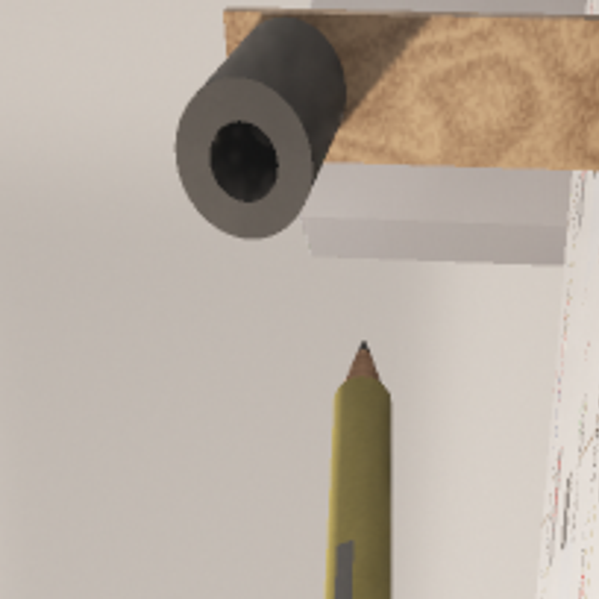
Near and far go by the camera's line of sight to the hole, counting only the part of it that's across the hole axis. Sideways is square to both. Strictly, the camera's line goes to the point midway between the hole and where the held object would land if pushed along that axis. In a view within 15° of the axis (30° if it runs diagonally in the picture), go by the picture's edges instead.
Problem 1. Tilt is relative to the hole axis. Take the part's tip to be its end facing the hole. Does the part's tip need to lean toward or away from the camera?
It needs to lean away from the camera.
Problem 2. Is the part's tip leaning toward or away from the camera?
It's leaning toward the camera.
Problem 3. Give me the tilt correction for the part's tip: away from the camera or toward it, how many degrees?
Away from the camera, 6°
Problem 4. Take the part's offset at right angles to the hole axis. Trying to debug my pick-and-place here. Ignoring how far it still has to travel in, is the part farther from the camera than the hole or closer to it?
Farther
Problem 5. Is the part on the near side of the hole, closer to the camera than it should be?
No
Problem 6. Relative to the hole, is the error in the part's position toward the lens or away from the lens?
Away from the lens
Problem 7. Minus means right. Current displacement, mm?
-25.2 mm
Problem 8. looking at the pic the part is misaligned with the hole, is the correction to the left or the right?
to the left
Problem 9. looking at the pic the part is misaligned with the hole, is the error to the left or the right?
to the right
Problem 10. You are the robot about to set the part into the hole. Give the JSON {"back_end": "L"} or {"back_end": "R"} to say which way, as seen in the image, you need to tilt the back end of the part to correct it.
{"back_end": "L"}
